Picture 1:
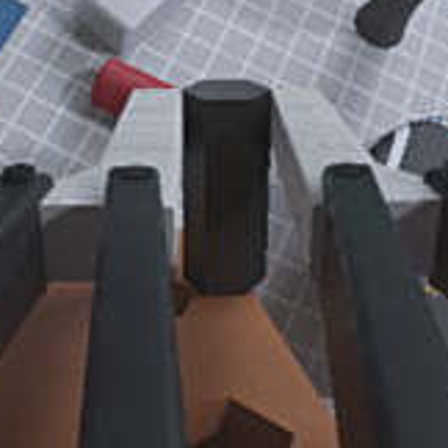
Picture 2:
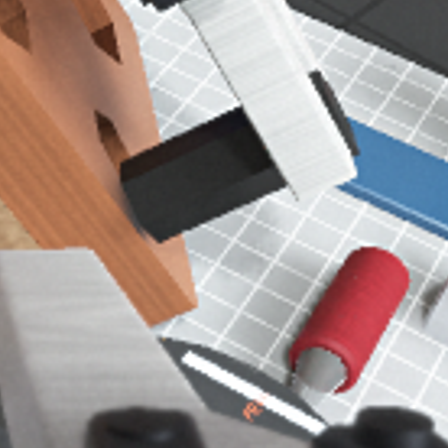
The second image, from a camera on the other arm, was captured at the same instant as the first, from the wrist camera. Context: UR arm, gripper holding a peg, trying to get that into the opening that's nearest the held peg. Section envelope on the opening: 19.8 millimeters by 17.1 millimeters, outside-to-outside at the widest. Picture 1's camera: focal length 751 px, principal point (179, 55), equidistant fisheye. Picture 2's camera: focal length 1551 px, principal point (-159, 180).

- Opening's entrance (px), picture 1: (149, 297)
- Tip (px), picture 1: (224, 277)
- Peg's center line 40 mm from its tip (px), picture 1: (226, 92)
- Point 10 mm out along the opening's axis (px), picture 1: (148, 254)
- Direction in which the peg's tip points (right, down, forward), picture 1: [0.01, 0.98, 0.22]
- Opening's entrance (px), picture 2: (116, 151)
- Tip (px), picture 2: (139, 202)
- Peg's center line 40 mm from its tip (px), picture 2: (335, 112)
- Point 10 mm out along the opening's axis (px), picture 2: (161, 129)
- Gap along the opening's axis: 2.2 mm
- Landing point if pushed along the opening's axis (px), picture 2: (129, 207)
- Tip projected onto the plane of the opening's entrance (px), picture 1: (224, 286)

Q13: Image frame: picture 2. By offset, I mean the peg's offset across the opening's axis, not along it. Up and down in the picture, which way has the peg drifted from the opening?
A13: Down

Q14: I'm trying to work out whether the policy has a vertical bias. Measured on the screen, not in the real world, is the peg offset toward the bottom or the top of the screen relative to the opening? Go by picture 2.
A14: Bottom

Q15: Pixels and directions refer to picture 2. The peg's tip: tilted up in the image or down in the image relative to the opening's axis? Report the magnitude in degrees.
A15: 0.0 degrees

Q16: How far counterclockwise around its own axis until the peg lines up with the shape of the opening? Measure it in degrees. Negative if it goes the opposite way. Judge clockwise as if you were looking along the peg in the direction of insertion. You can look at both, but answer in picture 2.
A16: +13.8

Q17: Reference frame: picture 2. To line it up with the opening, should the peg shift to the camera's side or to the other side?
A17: the other side
